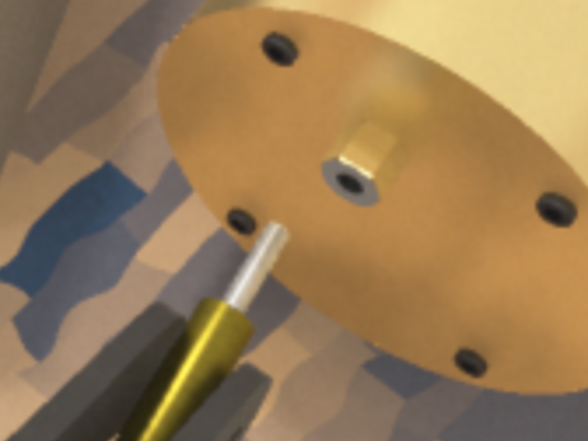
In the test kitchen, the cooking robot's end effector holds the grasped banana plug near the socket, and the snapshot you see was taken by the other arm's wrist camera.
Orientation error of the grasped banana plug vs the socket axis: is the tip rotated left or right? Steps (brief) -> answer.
Tip at (279, 228)
30 mm back along its center line: (188, 381)
If it were straight, that would be at (174, 374)
The difference has a component of 15.5 px right
At about 6.76 px/mm, that's 15.5 / 6.76 = 2.3 mm
Its back end leans asin(2.3 / 30) = 4° that way, so its tip points left
So: left
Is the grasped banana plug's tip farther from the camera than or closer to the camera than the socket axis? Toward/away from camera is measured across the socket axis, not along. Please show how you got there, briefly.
Tip at (279, 228), socket at (349, 183)
Gap along the axis ≈ 3.6 mm
Pushed straight in, it lands at (291, 211)
Its miss has a component of 57.1 px farther from the camera
Scale that way ≈ 3.11 px/mm
Offset = 57.1 / 3.11 = 18.4 mm
So: farther
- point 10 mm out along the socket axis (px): (315, 232)
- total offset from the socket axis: 19.0 mm
